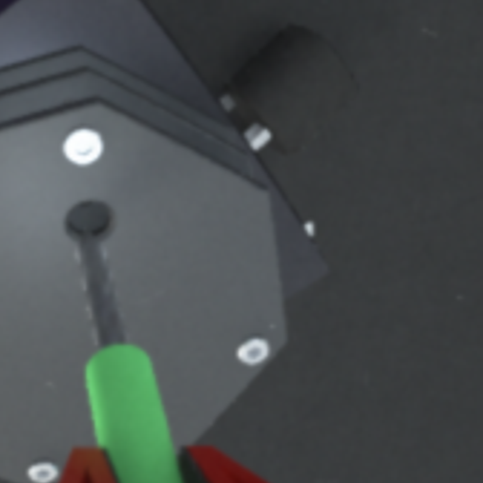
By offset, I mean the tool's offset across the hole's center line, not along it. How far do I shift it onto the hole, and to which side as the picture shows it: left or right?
1.2 mm to the right

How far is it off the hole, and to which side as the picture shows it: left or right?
1.2 mm to the left

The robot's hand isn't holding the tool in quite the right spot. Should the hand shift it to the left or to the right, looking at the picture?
It should shift it to the right.
